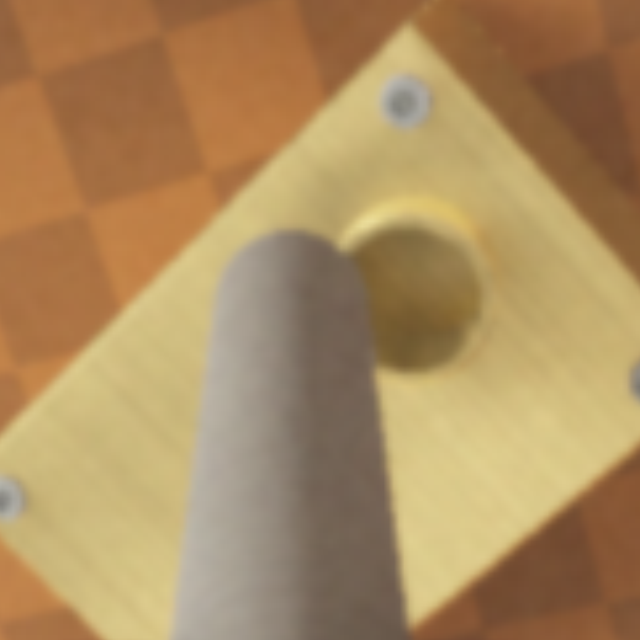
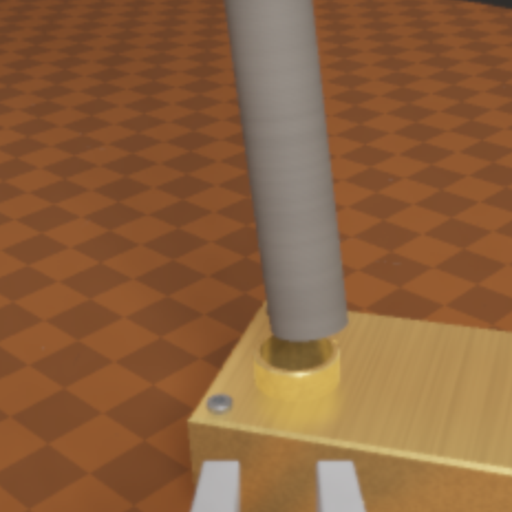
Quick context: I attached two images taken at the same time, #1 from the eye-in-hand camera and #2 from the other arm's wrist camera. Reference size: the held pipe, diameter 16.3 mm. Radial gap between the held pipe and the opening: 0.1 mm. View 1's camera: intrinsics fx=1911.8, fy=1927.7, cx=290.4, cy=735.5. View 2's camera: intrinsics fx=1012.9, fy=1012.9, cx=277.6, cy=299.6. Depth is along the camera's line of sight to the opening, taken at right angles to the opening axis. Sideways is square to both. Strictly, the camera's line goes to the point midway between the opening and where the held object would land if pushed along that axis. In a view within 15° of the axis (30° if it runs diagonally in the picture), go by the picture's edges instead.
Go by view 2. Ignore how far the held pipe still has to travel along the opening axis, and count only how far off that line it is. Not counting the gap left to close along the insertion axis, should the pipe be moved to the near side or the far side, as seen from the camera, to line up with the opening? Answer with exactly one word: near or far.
far
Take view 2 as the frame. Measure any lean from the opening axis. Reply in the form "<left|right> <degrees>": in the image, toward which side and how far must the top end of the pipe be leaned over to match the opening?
right 5
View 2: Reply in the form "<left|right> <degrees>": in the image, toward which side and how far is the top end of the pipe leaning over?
left 5
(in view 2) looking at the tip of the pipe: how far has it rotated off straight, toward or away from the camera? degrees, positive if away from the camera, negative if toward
-9°
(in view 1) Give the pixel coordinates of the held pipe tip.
x=290, y=306
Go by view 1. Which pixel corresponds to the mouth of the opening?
x=408, y=301
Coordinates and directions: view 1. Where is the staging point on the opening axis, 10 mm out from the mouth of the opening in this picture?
x=395, y=327
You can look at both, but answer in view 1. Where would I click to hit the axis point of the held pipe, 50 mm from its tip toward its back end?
x=290, y=471
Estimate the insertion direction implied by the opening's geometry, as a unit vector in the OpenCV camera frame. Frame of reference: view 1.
[0.19, -0.47, 0.86]
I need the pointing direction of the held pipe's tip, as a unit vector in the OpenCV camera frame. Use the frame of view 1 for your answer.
[0.00, -0.47, 0.88]
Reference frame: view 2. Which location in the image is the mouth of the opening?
x=296, y=349
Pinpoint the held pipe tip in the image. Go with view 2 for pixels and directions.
x=309, y=324
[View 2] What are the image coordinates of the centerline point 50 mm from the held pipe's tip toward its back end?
x=278, y=84
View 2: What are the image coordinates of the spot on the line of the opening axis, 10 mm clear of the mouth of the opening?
x=295, y=311
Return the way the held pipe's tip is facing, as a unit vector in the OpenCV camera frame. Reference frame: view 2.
[0.13, 0.93, 0.35]
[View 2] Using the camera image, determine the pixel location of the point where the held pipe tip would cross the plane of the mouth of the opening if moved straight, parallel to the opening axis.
x=310, y=376
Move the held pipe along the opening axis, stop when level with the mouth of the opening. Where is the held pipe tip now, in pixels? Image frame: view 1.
x=312, y=274
